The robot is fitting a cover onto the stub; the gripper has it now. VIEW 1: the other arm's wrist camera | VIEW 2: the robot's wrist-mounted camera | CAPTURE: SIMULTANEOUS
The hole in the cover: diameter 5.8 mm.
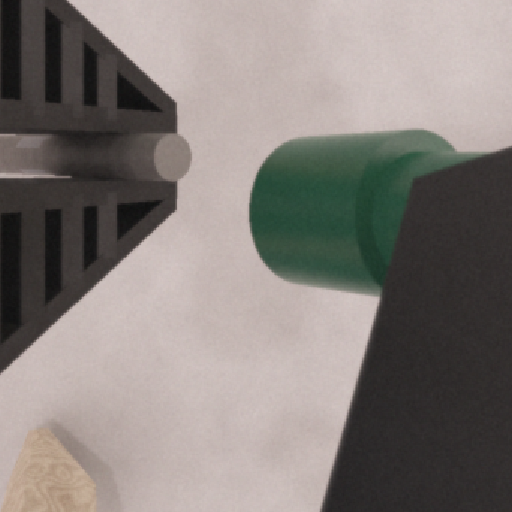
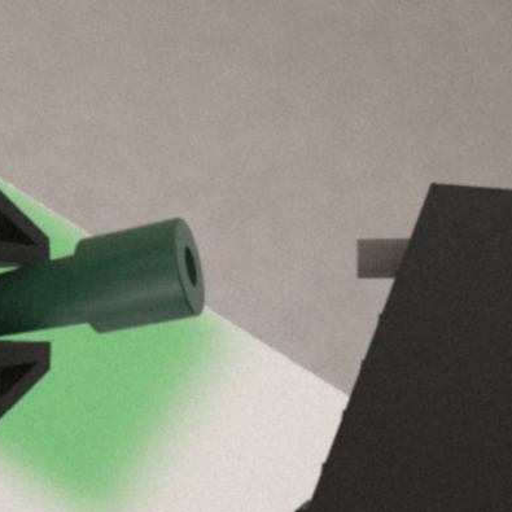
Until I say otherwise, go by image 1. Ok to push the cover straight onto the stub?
Not yet. Tilt the cover's back end 11 degrees to the far side, pivoting on its leading end. Move the cover 4.8 mm toward the top of the picture and 1.7 mm to the far side. Then slide it straight on.
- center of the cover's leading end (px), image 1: [308, 210]
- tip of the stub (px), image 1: [173, 157]
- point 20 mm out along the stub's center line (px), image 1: [308, 159]
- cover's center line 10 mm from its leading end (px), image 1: [382, 213]
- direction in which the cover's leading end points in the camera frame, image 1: [-0.64, 0.02, 0.77]
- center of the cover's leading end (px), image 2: [190, 266]
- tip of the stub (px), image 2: [357, 258]
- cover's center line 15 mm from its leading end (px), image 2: [89, 287]
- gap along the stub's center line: 21.7 mm
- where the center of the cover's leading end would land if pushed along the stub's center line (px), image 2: [356, 265]
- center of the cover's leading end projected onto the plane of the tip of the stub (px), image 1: [158, 200]
